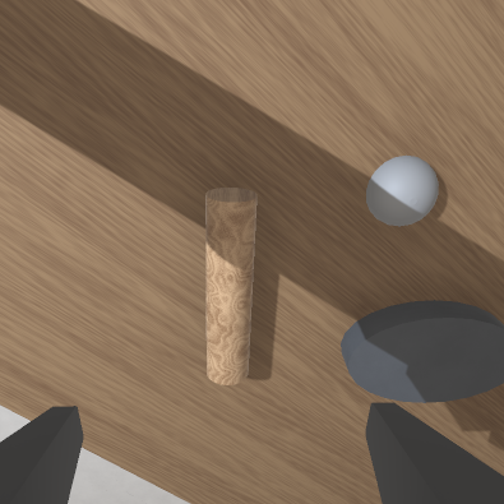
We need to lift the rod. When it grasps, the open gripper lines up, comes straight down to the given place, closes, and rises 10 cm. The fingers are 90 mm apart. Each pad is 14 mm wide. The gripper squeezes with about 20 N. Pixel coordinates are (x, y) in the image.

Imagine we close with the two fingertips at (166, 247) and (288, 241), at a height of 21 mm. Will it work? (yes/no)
yes
